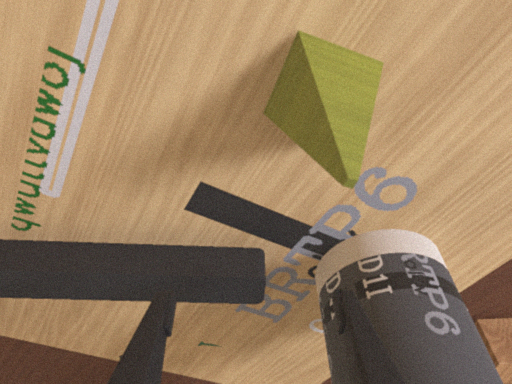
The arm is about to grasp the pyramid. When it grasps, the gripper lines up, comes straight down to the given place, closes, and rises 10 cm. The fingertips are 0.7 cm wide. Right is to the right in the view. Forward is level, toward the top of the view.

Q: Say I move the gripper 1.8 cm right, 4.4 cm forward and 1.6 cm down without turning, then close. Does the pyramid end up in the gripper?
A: No.

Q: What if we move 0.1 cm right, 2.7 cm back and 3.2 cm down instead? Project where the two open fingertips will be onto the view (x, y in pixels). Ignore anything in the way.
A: [194, 270] and [315, 269]

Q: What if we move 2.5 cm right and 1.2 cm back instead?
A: [244, 312] and [392, 310]
